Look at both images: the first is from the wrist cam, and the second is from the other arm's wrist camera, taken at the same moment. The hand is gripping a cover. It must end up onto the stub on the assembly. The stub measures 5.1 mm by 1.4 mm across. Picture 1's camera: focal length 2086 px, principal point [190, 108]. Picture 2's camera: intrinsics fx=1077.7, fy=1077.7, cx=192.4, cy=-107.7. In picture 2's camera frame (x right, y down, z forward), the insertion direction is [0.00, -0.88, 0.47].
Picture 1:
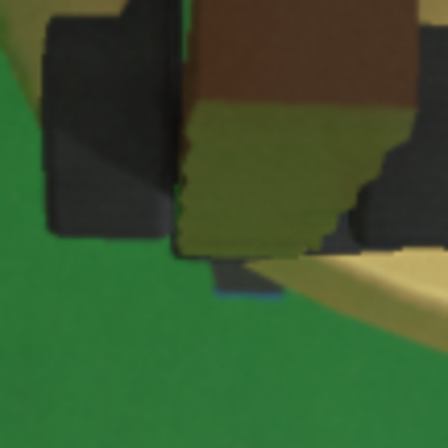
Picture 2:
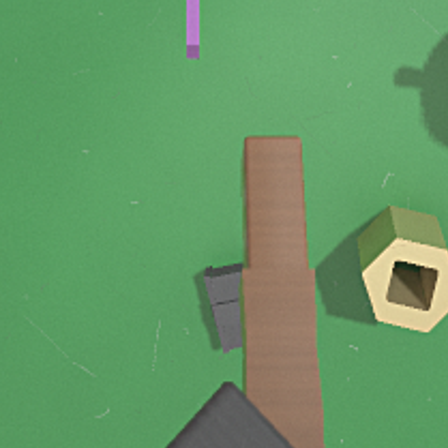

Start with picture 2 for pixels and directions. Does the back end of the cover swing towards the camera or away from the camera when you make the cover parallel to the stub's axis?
Away
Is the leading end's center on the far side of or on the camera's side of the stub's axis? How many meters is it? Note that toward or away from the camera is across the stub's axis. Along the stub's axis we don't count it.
0.000 m
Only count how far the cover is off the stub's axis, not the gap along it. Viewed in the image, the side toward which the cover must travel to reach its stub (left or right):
Left
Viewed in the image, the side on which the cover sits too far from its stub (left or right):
Right
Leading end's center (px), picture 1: [241, 218]
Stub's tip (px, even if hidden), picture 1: [246, 133]
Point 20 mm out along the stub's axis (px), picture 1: [245, 92]
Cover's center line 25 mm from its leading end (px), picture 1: [256, 177]
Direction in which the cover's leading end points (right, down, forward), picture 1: [-0.02, 0.16, 0.99]
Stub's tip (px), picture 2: [192, 52]
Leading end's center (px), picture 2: [270, 149]
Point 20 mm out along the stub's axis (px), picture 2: [192, 225]
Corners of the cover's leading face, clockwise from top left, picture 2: [244, 135], [301, 135], [294, 162], [240, 162]
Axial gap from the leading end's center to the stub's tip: 0.012 m
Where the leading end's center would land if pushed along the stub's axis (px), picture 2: [266, 52]
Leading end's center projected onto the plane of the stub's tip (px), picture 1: [242, 234]
